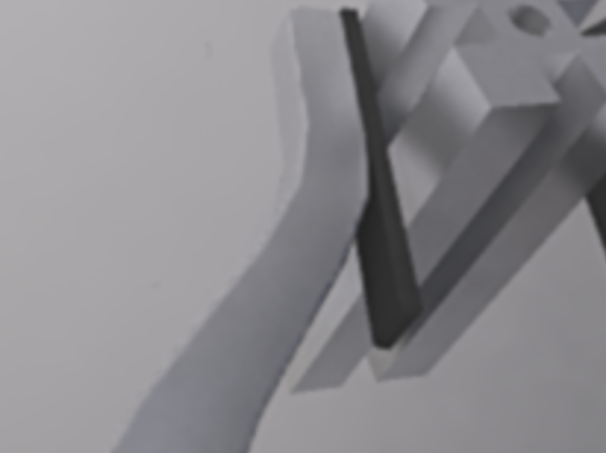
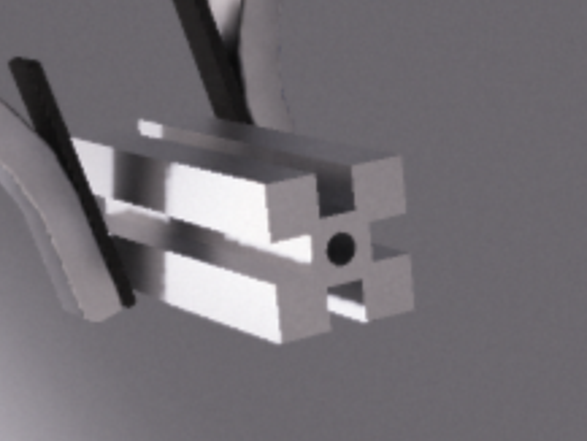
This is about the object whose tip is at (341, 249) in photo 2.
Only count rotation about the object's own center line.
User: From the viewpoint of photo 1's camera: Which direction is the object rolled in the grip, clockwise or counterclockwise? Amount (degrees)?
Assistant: Counterclockwise, 15 degrees
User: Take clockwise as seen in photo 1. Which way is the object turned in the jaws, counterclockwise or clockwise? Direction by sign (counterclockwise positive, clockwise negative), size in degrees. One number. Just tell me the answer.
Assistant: 15
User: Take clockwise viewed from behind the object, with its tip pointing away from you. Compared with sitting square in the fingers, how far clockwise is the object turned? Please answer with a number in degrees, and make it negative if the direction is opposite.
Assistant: -15
